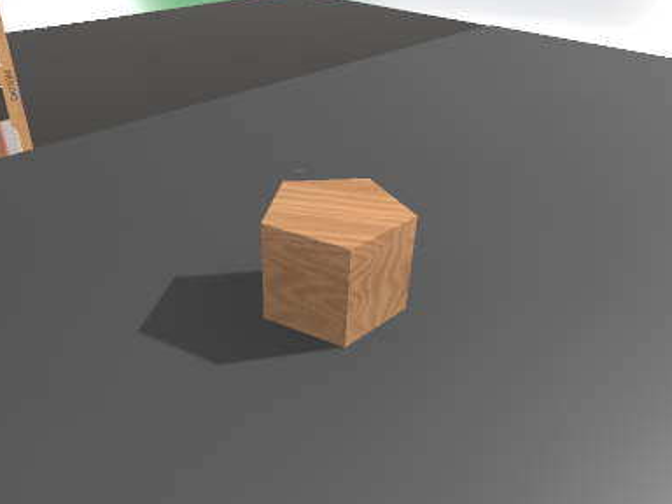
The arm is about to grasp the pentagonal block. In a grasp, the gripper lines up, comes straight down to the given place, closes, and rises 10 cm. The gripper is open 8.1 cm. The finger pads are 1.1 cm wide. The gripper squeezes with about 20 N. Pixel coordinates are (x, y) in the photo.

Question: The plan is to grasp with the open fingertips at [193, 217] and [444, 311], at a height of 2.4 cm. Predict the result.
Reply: It's held firmly, and lifts cleanly.
